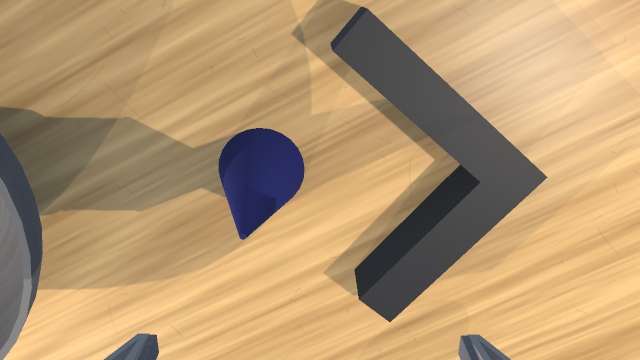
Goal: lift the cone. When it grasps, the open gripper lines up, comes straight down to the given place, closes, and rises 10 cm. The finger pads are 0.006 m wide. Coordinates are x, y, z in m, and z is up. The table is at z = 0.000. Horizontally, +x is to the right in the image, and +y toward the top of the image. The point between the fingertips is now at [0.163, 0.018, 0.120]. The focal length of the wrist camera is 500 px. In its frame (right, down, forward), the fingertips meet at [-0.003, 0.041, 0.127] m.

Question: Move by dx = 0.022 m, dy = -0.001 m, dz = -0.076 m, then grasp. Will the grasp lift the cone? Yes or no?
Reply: No
